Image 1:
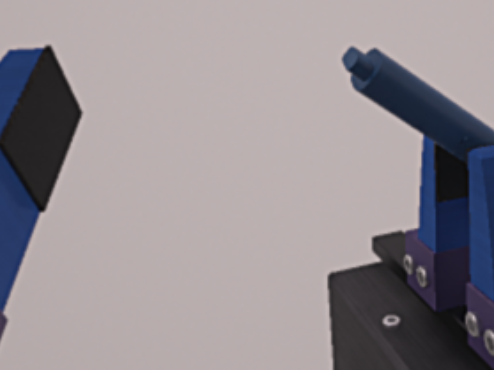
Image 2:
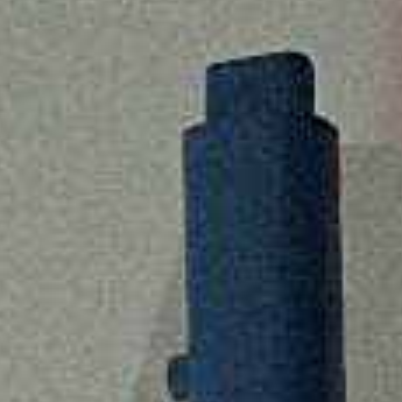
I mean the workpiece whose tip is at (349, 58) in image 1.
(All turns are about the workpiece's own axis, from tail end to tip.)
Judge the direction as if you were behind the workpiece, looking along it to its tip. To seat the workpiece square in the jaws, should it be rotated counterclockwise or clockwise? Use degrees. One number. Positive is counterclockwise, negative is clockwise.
-19
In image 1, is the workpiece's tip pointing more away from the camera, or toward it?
toward
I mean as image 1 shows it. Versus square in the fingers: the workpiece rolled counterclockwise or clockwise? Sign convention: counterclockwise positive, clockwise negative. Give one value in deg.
-19
